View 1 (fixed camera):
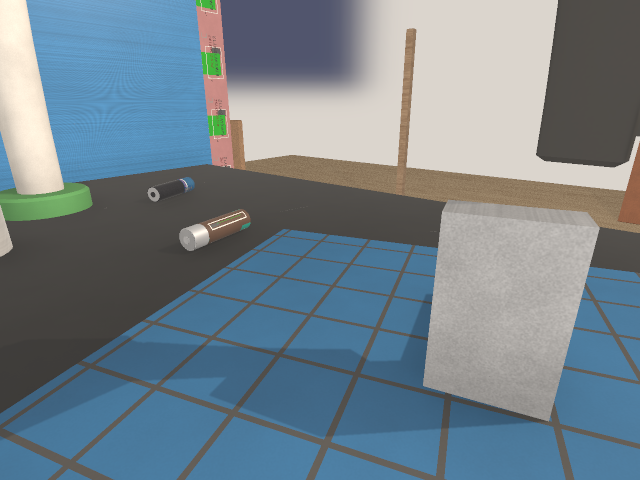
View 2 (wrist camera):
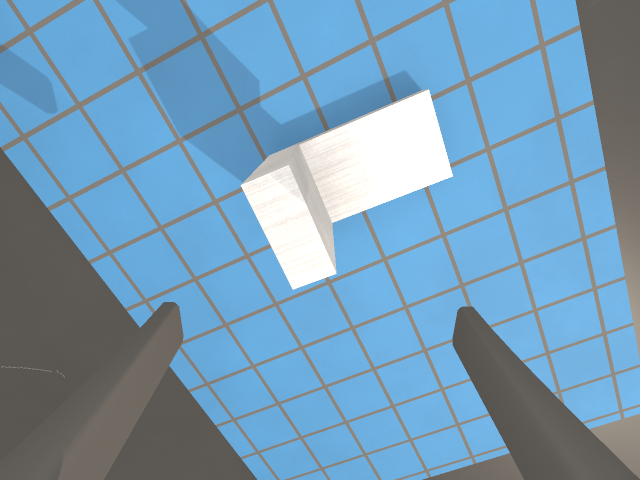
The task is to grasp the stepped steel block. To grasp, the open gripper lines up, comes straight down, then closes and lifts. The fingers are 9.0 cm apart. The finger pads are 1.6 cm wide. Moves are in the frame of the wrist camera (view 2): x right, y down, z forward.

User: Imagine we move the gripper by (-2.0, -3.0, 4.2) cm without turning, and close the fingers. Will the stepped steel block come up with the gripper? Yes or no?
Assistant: Yes

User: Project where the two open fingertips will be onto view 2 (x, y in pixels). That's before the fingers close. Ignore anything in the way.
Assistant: (172, 232) and (373, 235)
